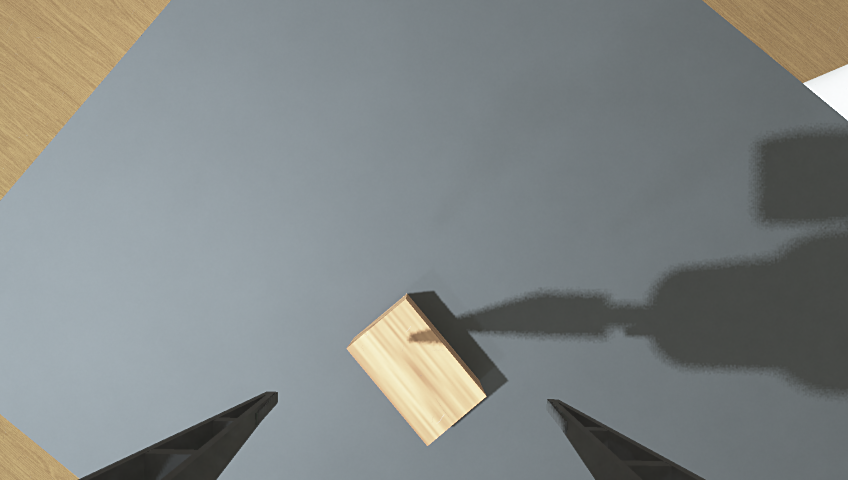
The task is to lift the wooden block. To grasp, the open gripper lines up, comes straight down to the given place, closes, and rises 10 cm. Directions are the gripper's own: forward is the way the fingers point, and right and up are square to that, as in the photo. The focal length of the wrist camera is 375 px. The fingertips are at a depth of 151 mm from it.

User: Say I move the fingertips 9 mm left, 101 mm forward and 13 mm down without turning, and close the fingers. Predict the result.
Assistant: It's held firmly, and lifts cleanly.
